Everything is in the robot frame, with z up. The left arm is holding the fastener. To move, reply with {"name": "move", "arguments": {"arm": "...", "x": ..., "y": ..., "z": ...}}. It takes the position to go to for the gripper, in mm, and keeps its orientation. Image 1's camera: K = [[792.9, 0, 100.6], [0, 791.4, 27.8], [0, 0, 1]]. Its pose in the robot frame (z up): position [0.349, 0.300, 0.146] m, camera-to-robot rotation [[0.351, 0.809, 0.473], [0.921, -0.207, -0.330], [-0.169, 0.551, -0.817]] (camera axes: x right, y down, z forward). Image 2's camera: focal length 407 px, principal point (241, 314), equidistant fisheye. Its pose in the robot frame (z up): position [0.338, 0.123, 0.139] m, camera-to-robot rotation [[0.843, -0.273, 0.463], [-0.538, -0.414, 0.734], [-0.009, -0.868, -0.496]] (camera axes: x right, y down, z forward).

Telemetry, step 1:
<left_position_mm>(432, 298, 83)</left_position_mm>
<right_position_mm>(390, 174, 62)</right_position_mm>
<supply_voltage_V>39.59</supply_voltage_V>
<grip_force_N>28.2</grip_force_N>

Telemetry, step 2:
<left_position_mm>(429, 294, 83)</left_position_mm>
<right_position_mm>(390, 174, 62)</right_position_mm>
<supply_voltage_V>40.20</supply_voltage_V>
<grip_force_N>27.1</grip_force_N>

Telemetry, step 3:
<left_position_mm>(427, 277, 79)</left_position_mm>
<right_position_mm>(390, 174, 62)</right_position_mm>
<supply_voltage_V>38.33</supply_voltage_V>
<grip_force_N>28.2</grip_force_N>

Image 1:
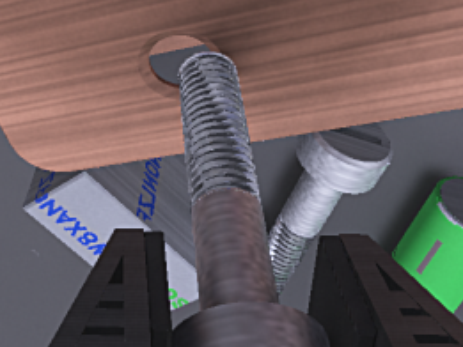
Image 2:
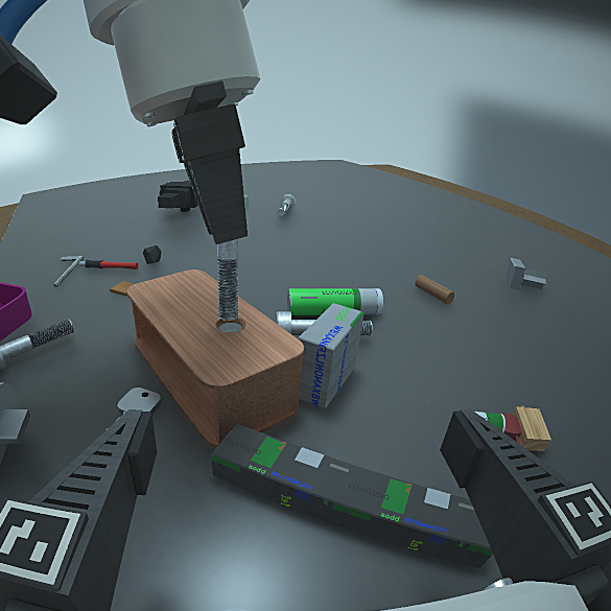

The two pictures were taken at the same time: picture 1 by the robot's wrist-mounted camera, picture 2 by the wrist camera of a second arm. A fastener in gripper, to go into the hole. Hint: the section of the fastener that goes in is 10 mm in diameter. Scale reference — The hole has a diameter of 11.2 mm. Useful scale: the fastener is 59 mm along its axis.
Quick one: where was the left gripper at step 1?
(432, 298, 83)

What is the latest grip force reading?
28.2 N

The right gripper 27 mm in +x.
{"name": "move", "arguments": {"arm": "right", "x": 417, "y": 174, "z": 62}}
